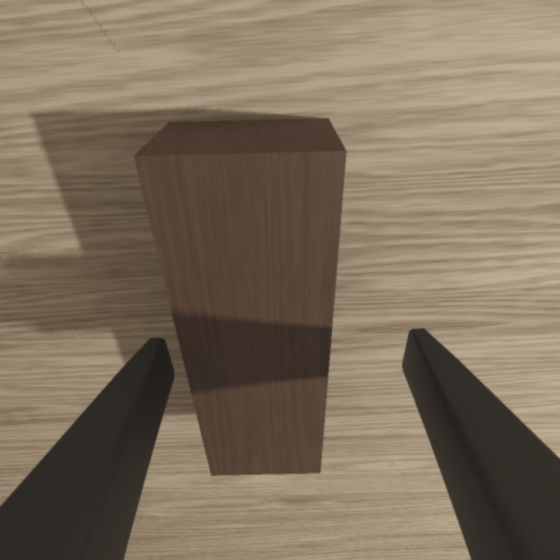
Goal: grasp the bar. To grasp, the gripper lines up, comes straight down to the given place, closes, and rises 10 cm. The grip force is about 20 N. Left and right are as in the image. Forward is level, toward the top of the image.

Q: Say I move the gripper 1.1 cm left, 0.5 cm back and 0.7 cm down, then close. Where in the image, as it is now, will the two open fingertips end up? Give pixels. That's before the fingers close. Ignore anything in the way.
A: (143, 349) and (361, 342)

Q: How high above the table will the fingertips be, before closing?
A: 2.2 cm

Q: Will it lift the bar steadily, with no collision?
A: Yes.

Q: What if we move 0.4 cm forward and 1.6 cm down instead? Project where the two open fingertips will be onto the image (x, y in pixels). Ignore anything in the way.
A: (178, 312) and (394, 304)

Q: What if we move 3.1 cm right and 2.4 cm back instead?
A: (273, 405) and (483, 398)

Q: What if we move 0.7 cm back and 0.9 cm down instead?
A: (179, 351) and (393, 344)

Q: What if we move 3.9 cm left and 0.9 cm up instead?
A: (25, 380) and (277, 372)

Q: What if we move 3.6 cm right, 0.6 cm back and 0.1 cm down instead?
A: (287, 365) and (514, 358)
